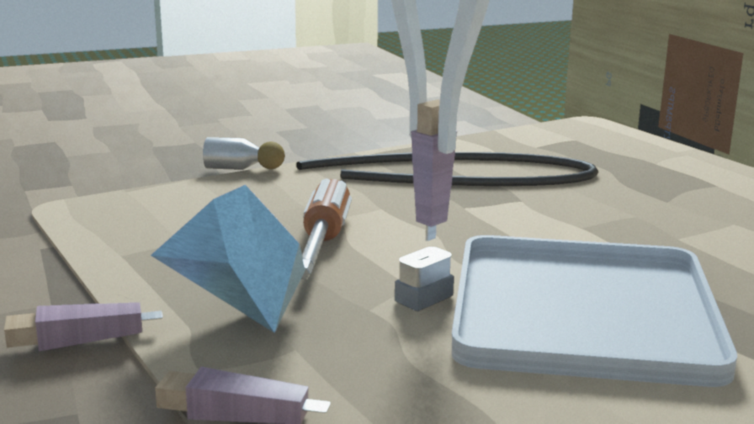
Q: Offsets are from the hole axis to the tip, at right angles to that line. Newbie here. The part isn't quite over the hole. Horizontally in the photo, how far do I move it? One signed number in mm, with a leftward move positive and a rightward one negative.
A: +3 mm

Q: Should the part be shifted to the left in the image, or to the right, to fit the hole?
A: It should be shifted to the left.

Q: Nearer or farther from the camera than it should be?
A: farther

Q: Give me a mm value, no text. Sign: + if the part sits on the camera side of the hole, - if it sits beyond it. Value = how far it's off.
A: -2

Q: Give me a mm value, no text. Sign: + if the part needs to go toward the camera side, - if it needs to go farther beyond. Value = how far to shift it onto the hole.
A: 2
